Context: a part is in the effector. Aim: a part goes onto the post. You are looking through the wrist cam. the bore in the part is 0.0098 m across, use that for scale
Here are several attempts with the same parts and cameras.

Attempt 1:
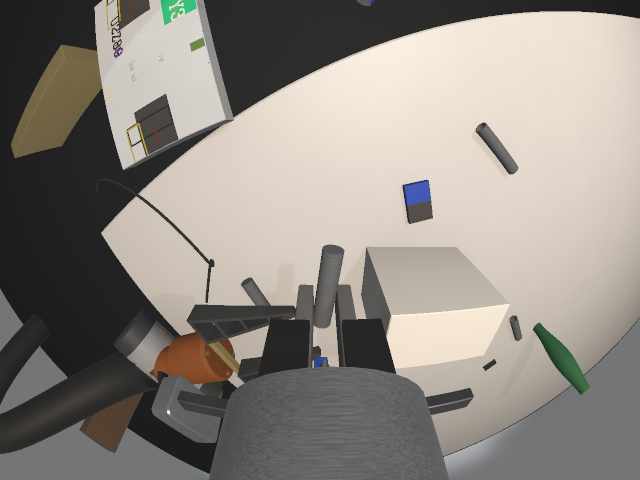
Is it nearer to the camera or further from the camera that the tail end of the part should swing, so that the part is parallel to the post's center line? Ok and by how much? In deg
0°
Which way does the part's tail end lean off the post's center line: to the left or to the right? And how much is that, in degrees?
5° right
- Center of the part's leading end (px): (321, 322)

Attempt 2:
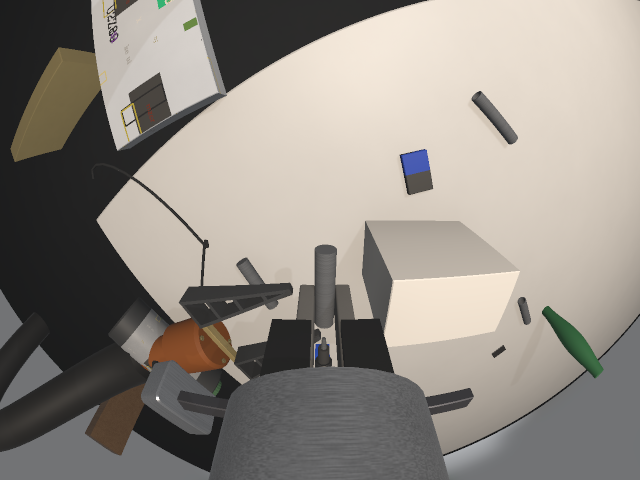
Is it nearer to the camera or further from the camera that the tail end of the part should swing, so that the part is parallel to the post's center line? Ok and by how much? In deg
0°
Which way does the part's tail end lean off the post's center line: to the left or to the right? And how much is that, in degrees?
0°
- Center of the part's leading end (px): (324, 322)

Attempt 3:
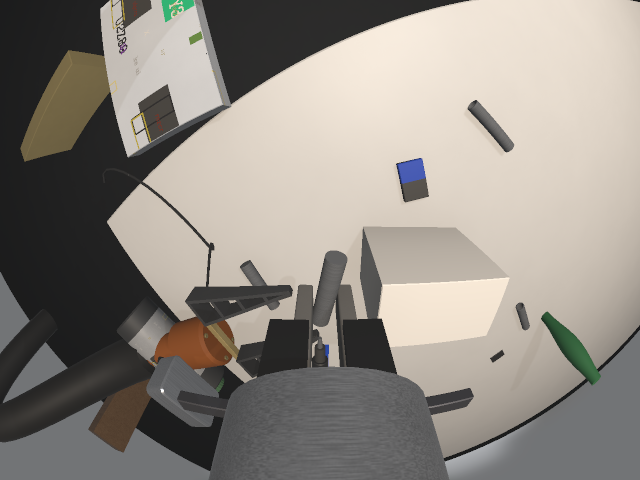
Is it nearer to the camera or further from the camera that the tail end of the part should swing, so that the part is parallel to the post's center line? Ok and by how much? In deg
10° further
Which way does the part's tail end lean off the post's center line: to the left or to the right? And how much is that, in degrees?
9° right
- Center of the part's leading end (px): (319, 320)

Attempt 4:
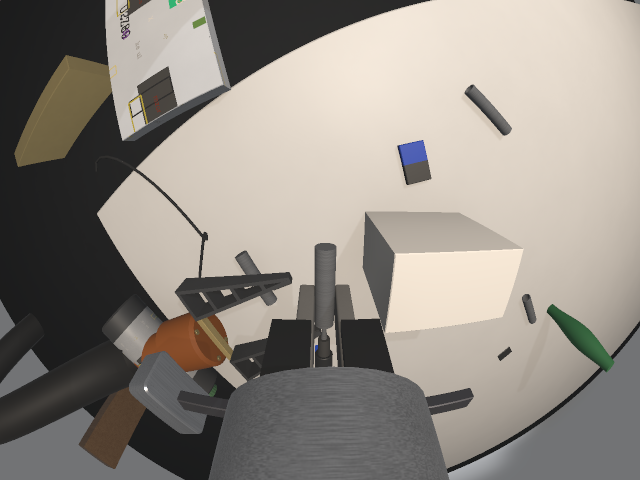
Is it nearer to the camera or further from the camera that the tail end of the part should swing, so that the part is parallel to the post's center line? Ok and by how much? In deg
0°
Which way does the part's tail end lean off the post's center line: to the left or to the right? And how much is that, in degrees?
0°
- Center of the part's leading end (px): (324, 323)

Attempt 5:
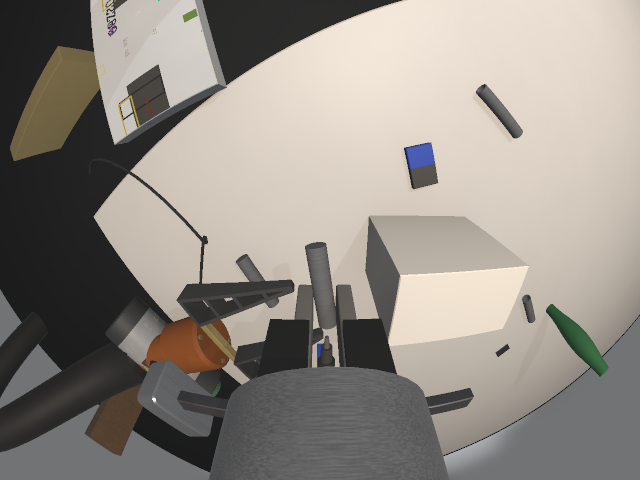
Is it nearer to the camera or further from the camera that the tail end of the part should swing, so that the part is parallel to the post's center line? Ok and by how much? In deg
8° nearer
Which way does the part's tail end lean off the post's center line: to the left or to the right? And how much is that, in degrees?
9° left
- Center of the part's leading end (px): (328, 324)
